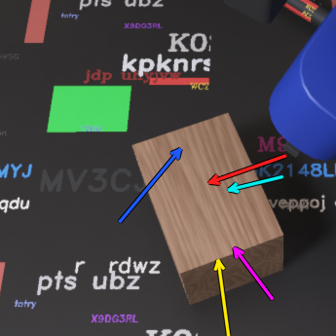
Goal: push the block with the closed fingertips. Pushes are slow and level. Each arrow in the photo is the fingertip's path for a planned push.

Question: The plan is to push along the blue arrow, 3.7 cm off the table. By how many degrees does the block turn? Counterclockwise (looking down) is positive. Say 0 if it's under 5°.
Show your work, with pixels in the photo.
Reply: The push goes from [120, 221] to [179, 149].
In the photo, it goes mostly up.
The center of mass is at [209, 209]. Projected to the push's height, it's at [207, 201].
The push's line passes left of the center of mass.
Pushing up, left of the center of mass, turns it clockwise.
Answer: -39
